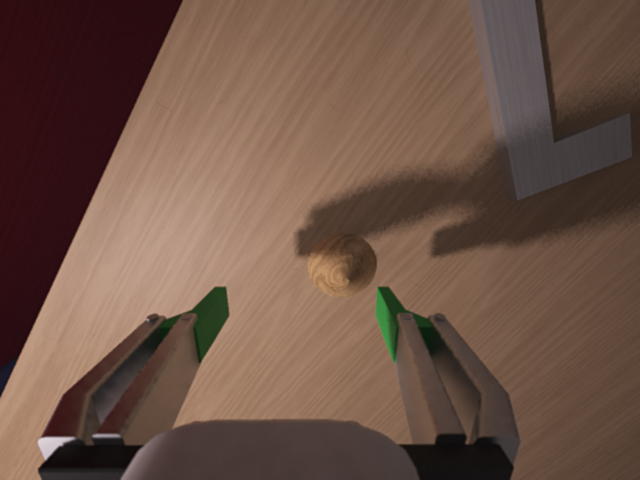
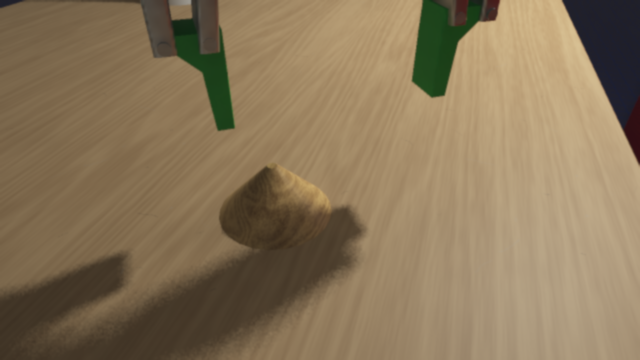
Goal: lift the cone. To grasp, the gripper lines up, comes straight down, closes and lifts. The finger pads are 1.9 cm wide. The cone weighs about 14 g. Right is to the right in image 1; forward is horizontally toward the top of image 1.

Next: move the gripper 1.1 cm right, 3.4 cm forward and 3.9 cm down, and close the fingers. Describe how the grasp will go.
The fingers miss it, and close on air.

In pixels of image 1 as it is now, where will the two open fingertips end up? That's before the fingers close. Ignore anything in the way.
[258, 228] and [383, 228]
